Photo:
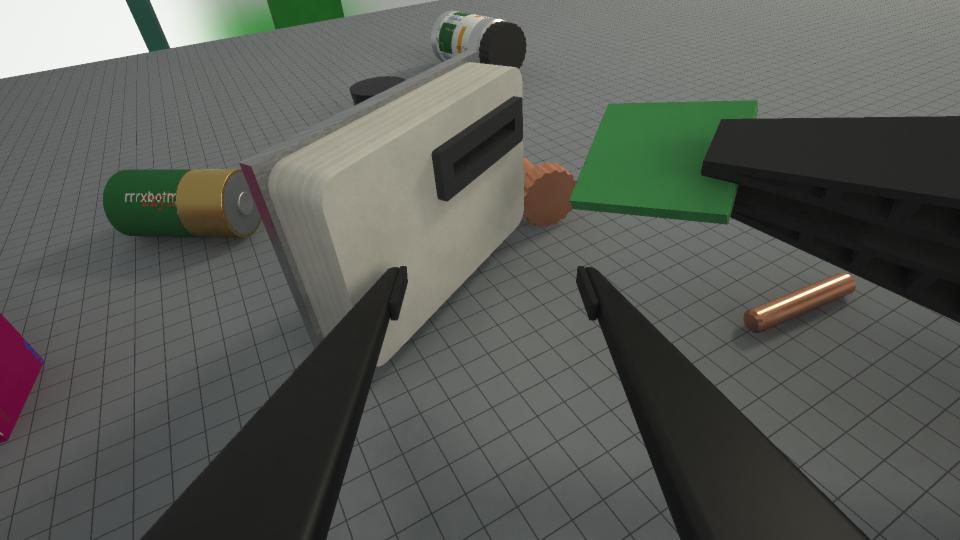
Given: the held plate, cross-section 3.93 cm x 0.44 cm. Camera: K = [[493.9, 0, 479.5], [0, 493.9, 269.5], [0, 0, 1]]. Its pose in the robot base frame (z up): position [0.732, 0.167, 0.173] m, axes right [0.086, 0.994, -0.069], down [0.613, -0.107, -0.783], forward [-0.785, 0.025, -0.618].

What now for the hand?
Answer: Swing the held plate's rear end 8° down in the image and 4° away from the camera, pivoting on its leading end. Turn it 26° clockwise, as seen from its rear end. Shift the held plate 0.0035 m down in the image and 0.0060 m towards the camera. Then slide it straight in.

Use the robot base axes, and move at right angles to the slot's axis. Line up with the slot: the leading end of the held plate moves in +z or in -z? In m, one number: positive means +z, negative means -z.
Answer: -0.0004

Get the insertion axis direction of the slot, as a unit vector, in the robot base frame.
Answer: [-0.60, -0.80, 0.00]

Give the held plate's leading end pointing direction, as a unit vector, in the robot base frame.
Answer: [-0.59, -0.79, -0.15]

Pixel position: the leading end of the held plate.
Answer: (590, 154)

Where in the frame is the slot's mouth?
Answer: (486, 145)

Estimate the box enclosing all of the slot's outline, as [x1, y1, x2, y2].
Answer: [453, 118, 515, 177]

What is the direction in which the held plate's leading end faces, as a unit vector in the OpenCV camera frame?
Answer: [-0.83, -0.16, 0.54]

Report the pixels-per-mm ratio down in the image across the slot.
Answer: 3.0

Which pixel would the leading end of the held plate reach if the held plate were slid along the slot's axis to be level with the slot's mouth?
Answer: (497, 137)

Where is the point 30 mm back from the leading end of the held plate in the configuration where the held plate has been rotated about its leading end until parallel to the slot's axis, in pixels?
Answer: (689, 172)
